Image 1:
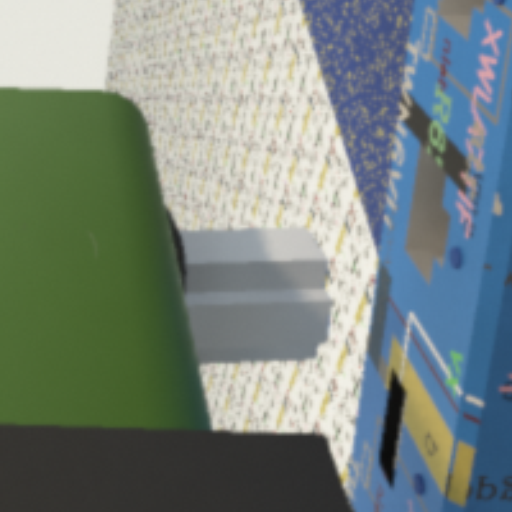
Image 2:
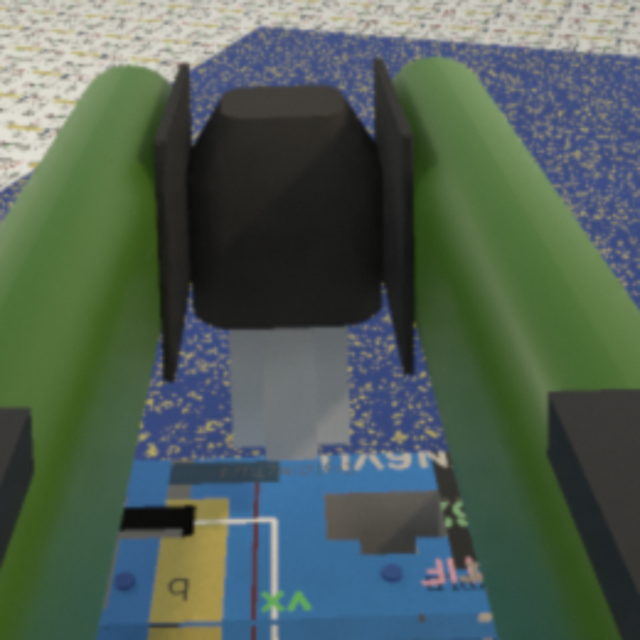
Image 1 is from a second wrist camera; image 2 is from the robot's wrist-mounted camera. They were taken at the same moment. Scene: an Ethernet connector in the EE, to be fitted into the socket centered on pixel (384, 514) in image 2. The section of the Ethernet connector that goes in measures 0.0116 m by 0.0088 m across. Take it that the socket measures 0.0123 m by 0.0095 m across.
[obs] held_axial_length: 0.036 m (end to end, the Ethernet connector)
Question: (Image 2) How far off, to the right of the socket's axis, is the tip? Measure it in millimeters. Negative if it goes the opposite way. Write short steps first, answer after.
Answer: Tip at (291, 425), socket at (384, 514)
Gap along the axis ≈ 10.2 mm
Pushed straight in, it lands at (293, 514)
Its miss has a component of 90.7 px left
Scale that way ≈ 9.6 px/mm
Offset = 90.7 / 9.6 = 9.4 mm
So: -9.4
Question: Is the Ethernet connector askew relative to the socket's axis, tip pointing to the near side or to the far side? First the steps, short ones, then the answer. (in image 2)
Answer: Tip at (291, 425)
30 mm back along its center line: (283, 155)
If it were straight, that would be at (283, 148)
The difference has a component of 6.5 px to the near side
At about 3.8 px/mm, that's 6.5 / 3.8 = 1.7 mm
Its back end leans asin(1.7 / 30) = 3° that way, so its tip points to the far side
So: far side
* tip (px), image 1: (312, 292)
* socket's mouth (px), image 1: (424, 213)
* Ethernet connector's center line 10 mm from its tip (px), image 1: (217, 295)
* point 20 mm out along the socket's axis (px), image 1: (227, 212)
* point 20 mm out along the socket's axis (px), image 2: (382, 338)
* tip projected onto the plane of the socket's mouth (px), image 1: (410, 292)
